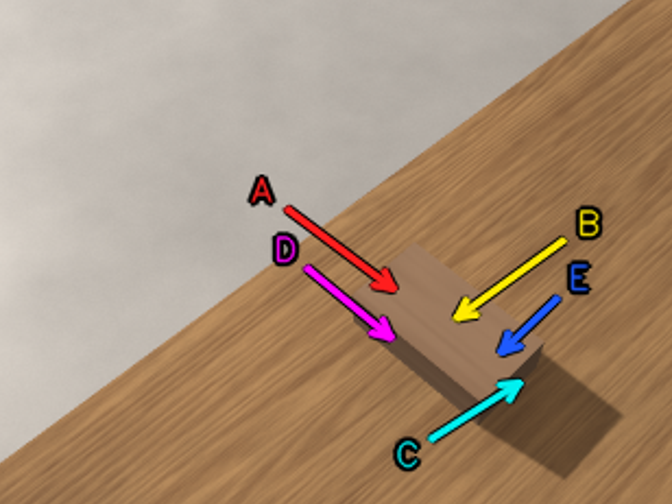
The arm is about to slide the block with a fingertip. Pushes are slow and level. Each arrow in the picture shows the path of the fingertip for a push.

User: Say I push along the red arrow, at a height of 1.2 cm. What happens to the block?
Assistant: It slides along with almost no turn.
